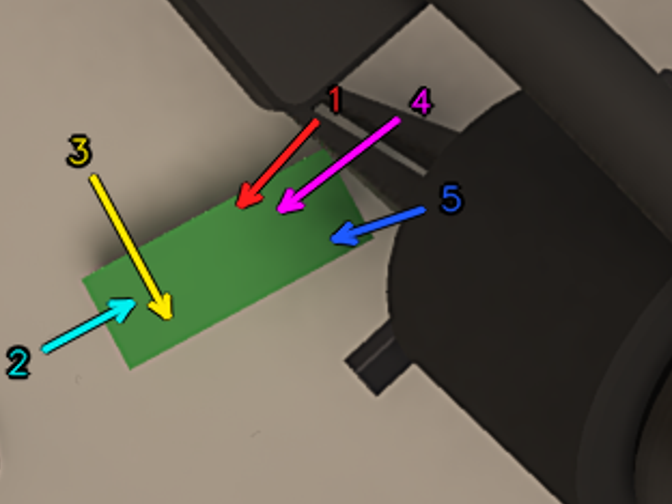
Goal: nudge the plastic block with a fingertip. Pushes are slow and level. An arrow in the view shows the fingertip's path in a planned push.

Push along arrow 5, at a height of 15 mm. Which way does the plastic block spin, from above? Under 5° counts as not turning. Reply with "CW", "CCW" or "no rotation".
no rotation
